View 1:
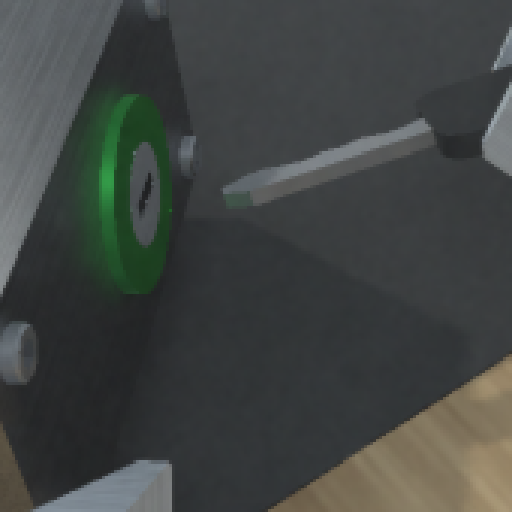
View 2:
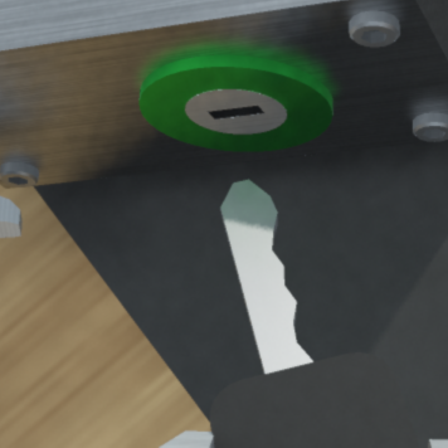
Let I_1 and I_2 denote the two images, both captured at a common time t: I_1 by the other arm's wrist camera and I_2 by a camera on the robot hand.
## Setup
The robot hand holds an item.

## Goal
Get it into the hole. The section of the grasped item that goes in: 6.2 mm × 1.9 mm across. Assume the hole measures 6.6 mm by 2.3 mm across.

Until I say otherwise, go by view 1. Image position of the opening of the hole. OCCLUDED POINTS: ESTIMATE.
(144, 194)
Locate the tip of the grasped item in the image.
(224, 198)
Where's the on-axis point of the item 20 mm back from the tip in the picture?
(385, 144)
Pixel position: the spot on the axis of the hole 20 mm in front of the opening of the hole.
(314, 193)
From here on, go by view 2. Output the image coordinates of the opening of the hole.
(236, 112)
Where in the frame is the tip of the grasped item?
(241, 185)
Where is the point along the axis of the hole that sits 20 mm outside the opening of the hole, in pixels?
(225, 270)
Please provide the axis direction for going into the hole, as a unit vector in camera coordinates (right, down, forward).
[0.03, -0.91, 0.41]
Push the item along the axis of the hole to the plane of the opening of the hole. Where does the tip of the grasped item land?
(246, 116)
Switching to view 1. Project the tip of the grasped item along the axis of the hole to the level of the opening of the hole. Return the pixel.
(148, 199)
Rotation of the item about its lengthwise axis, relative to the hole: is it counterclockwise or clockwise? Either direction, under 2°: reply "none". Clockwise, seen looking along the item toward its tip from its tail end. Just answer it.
clockwise
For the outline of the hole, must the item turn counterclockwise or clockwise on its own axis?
counterclockwise
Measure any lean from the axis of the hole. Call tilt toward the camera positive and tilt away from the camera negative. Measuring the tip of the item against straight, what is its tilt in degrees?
+11°
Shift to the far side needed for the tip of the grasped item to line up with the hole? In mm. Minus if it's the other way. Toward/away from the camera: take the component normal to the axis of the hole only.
-1.5
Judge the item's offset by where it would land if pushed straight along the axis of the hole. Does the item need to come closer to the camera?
Yes.
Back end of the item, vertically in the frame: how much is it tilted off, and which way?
18°, up
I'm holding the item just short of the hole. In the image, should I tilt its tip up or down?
Up
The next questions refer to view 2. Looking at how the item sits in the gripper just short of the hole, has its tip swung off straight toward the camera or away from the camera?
Its tip has swung 15° away from the camera.
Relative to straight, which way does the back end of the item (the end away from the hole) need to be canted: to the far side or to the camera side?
Far side
